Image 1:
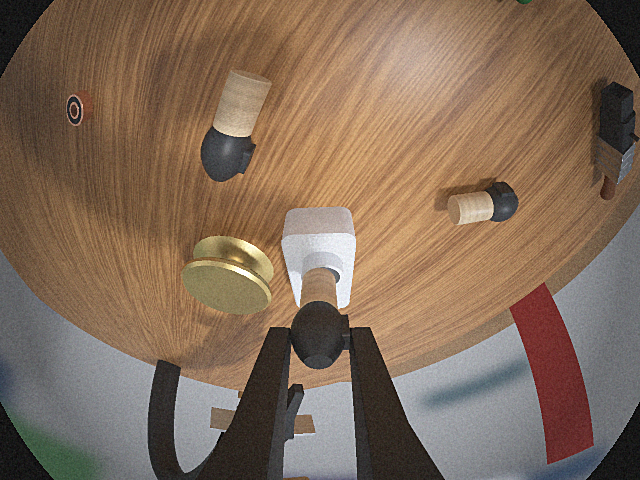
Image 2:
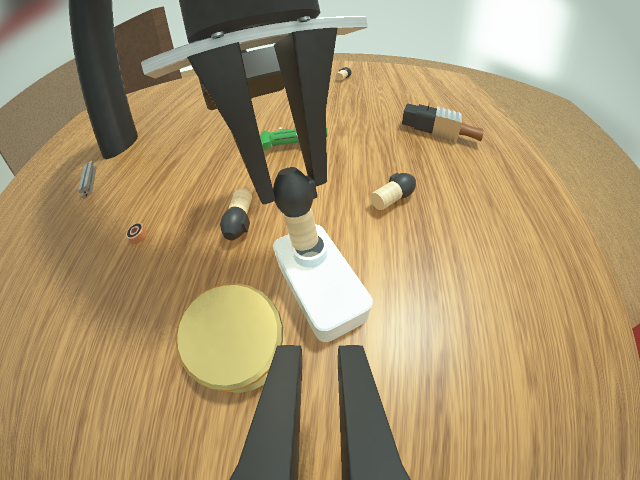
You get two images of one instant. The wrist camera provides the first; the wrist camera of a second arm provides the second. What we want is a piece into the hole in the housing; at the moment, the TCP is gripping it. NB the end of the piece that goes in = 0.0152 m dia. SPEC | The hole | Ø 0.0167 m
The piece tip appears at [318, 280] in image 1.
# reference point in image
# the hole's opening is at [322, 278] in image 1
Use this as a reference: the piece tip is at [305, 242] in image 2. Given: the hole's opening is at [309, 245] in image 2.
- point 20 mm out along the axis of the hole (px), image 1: [323, 316]
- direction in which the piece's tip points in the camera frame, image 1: [0.00, -0.47, 0.88]
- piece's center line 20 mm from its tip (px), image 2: [297, 211]
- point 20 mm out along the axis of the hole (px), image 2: [306, 221]
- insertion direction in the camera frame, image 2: [0.05, 0.62, 0.78]
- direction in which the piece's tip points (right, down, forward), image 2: [0.17, 0.79, 0.58]
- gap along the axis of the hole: 2.2 mm
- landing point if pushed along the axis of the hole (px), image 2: [305, 244]
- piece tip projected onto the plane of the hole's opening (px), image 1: [318, 276]

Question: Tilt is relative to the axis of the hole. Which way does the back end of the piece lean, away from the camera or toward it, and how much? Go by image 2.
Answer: Away from the camera, 16 degrees.

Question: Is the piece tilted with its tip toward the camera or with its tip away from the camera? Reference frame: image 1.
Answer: It's tilted 17° with its tip away from the camera.

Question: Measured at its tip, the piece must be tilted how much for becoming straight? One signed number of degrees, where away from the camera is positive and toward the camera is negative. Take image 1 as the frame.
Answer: -17°

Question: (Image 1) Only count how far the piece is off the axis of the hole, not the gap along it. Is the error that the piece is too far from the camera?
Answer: No

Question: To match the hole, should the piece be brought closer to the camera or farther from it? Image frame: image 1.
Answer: Farther
